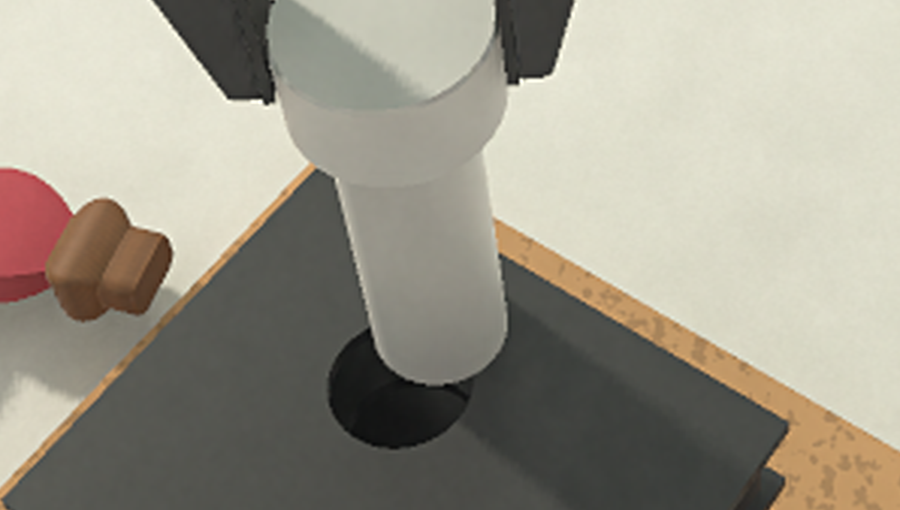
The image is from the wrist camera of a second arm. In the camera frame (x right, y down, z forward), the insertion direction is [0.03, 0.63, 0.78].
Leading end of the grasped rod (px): [440, 325]
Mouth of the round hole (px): [400, 382]
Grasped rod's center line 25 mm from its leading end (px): [421, 227]
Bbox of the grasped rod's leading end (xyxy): [374, 268, 507, 384]
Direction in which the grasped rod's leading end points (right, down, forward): [0.03, 0.63, 0.78]
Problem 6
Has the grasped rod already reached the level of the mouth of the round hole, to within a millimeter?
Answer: Yes
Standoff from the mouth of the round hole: 0 mm
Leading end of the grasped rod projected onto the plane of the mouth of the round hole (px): [440, 325]
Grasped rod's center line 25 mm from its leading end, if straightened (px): [421, 227]
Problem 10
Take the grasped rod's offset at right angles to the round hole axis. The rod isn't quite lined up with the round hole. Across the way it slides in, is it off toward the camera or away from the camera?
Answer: away
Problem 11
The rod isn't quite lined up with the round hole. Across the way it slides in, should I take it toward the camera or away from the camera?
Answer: toward
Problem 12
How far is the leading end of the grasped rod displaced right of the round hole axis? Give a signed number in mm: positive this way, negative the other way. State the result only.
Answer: 7
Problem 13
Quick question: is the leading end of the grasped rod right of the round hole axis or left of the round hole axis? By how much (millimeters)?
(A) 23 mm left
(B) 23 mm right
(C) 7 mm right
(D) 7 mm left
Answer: C
